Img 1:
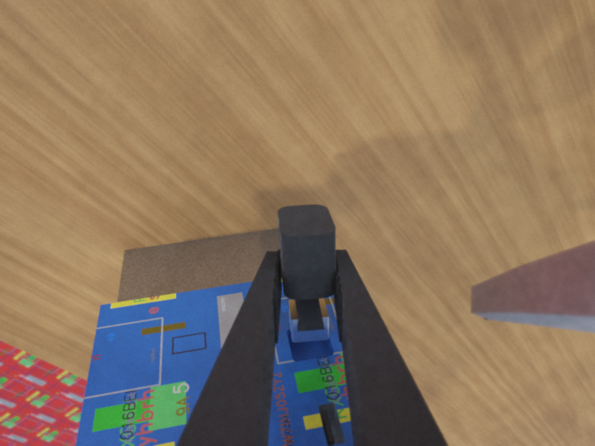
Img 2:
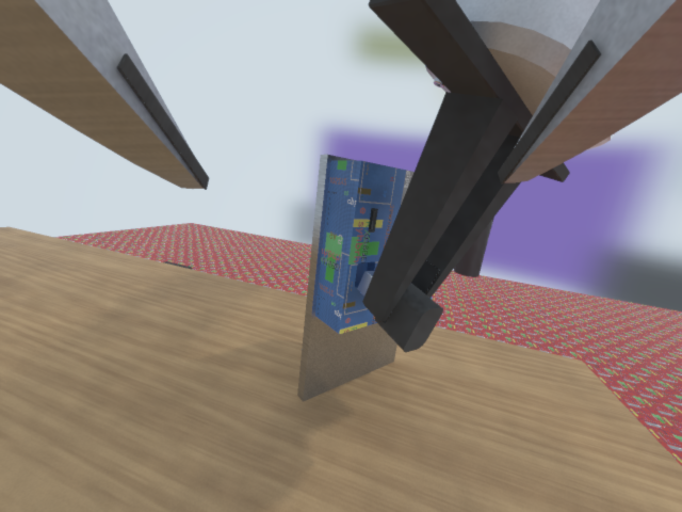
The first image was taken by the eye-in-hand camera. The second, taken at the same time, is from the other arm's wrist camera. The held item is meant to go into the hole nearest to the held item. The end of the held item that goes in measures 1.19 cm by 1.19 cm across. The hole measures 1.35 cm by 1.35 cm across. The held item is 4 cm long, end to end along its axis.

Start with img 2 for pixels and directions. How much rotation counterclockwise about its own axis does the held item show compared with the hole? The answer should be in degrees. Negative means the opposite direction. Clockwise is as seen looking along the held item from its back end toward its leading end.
-5

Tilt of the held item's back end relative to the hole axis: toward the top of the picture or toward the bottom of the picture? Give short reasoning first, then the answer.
Leading end at (368, 279)
30 mm back along its center line: (407, 315)
If it were straight, that would be at (414, 300)
The difference has a component of 16.5 px toward the bottom of the picture
At about 2.19 px/mm, that's 16.5 / 2.19 = 7.5 mm
Its back end leans asin(7.5 / 30) = 14° that way, so its leading end points toward the top of the picture
Final answer: Down

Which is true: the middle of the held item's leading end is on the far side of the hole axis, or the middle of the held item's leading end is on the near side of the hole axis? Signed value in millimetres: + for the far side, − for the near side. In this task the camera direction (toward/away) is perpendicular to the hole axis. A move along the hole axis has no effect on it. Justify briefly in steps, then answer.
Img 2: leading end at (368, 279), hole at (365, 274)
Img 1: leading end at (308, 330), hole at (309, 342)
Let g be the gap along the axis, d the offset away from img 2's camera, and s the offset downward in img 2
s ≈ 1.8 mm
In img 2 it looks 2.9 mm out along the axis: 0.74 g + 0.67 d - 0.01 s = 2.9
In img 1 it looks -0.3 mm across the axis (right is positive): -0.98 d + 0.21 s = -0.3
Solving: g = 3.3 mm, d = 0.7 mm
Final answer: +0.7

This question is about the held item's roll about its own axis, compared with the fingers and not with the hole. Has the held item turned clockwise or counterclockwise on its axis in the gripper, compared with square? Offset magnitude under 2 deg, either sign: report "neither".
Counterclockwise

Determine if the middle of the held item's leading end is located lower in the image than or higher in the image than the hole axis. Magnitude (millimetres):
1.8 mm lower

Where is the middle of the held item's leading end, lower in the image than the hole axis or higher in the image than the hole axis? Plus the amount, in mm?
1.8 mm lower

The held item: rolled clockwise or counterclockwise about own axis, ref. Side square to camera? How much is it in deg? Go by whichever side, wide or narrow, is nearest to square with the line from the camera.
30 deg counterclockwise
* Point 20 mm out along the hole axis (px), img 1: (308, 300)
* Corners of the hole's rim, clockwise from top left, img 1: (286, 329), (325, 323), (334, 354), (293, 362)
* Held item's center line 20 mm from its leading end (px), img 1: (307, 277)
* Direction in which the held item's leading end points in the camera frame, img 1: [0.03, 0.92, 0.39]
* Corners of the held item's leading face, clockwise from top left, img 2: (365, 270), (380, 270), (372, 288), (357, 288)
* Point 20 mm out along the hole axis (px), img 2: (393, 286)
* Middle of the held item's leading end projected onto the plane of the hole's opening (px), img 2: (364, 277)
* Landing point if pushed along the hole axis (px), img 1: (308, 337)

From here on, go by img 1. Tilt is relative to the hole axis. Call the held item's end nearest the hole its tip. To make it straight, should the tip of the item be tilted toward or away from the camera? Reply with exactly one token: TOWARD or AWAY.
AWAY
